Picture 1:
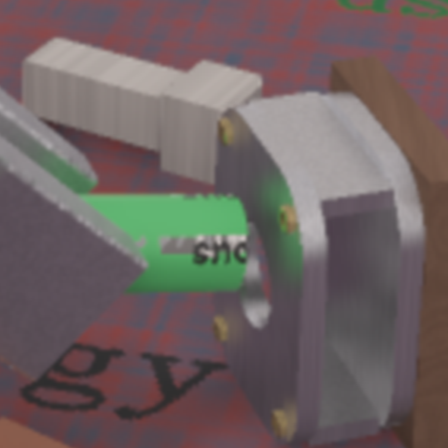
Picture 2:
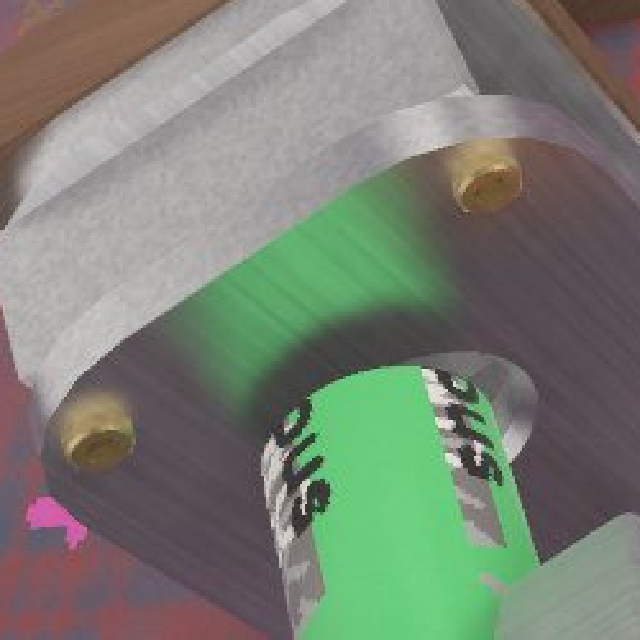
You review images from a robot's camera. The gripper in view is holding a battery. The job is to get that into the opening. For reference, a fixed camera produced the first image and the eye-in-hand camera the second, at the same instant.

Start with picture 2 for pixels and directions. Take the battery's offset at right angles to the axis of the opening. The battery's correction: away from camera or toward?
Away from the camera.

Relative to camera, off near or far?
Near

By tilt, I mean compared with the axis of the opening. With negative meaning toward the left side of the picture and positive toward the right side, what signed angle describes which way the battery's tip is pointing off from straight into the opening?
+5°

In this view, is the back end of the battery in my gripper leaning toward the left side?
Yes

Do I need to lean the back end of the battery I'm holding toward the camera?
No.

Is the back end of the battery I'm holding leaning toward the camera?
Yes.

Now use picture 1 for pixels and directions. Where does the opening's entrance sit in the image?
(251, 272)

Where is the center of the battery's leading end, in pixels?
(234, 242)

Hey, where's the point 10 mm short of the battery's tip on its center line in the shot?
(170, 243)

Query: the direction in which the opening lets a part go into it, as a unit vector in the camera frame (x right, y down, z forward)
[0.95, -0.14, 0.28]

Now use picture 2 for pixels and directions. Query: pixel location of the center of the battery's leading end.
(378, 445)

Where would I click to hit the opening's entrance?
(413, 443)

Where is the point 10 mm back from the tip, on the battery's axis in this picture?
(411, 576)

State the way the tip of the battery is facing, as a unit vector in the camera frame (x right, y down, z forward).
[-0.30, -0.58, 0.76]

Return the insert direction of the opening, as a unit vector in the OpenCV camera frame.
[-0.40, -0.62, 0.68]

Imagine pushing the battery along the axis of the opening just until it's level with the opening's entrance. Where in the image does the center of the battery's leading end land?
(366, 411)

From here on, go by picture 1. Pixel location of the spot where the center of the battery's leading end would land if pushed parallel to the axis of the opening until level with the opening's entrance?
(251, 239)

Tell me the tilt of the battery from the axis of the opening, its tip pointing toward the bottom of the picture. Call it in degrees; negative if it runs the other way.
7

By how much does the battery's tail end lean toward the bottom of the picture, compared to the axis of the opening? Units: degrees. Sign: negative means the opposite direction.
-7
